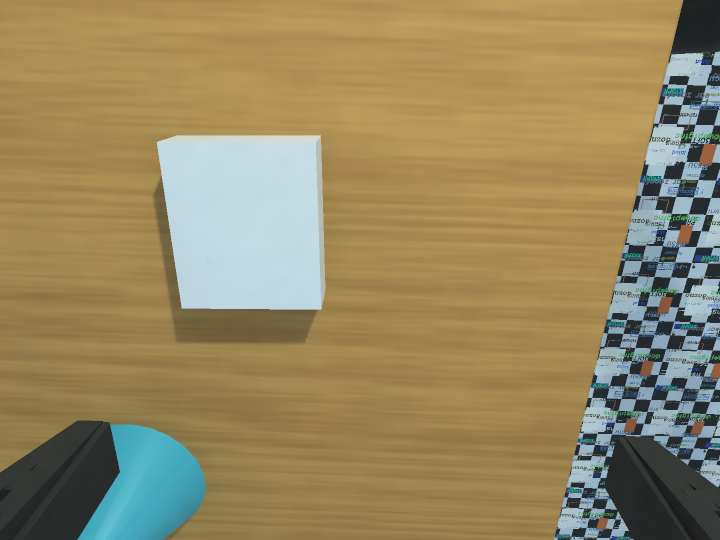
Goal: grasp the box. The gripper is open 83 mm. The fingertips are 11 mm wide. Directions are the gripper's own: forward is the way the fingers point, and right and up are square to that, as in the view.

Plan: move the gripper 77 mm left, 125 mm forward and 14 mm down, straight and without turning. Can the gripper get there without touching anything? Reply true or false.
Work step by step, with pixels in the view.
Path of the gripper's tip: (361, 454) to (182, 259)
Height above the table: 162 mm to 37 mm
Nothing is in the way.
Answer: true

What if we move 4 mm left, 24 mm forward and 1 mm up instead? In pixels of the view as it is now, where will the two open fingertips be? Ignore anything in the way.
(152, 362) and (542, 372)

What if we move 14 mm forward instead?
(150, 396) and (577, 407)

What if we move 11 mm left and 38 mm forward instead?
(145, 335) and (491, 344)
